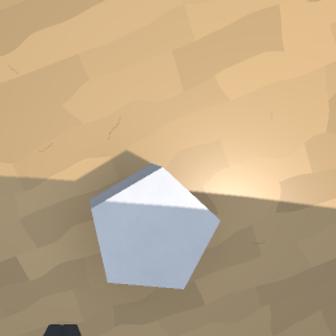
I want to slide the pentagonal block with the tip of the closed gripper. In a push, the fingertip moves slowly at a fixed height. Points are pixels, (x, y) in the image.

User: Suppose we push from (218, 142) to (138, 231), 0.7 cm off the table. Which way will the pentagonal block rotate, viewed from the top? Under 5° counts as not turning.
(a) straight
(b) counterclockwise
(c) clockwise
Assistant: a
